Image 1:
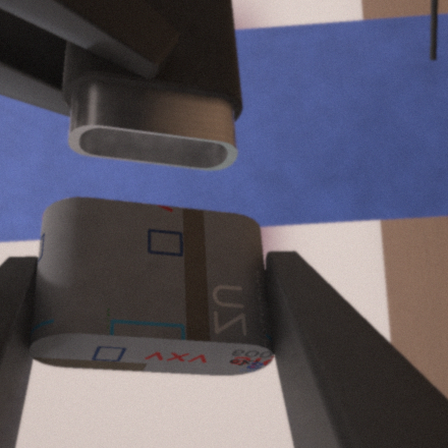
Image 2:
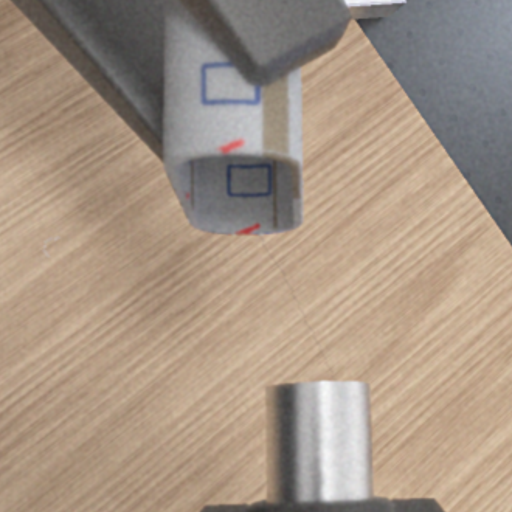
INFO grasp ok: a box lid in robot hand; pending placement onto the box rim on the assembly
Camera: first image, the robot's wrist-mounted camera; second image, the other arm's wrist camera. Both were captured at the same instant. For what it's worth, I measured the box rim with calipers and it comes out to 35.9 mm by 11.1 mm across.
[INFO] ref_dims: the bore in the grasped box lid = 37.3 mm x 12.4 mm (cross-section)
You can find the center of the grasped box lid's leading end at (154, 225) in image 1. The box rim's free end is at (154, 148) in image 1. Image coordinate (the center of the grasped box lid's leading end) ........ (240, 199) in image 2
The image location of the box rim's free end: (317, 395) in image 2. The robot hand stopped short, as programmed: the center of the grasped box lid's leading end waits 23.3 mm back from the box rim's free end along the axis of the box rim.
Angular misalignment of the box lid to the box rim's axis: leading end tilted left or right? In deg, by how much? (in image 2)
0 degrees

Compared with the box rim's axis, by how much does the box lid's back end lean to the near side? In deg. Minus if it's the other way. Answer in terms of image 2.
0

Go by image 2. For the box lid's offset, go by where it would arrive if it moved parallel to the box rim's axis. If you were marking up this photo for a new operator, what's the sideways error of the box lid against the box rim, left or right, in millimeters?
Left, 8.7 mm

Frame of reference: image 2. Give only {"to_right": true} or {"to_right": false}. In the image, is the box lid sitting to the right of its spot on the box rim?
{"to_right": false}

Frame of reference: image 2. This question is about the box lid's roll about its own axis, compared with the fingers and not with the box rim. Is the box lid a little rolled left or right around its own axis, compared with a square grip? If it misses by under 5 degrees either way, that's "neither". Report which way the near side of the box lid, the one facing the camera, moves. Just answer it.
left

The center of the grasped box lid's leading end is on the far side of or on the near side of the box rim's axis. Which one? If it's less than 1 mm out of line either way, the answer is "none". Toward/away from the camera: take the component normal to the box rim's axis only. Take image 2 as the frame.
near side

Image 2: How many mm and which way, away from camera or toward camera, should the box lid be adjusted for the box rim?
2.0 mm away from the camera.
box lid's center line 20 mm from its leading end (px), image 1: (154, 332)
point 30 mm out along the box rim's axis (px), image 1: (155, 281)
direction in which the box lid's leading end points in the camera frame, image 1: [-0.05, -0.78, 0.62]
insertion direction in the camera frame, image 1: [-0.05, -0.78, 0.62]
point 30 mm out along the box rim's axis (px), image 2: (312, 150)
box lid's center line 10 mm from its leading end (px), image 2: (240, 119)
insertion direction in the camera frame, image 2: [0.04, 0.98, -0.20]
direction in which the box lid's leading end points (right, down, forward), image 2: [0.03, 0.98, -0.20]
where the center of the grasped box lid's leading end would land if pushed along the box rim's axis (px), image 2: (241, 396)
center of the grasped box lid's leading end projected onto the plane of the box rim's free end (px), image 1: (153, 123)
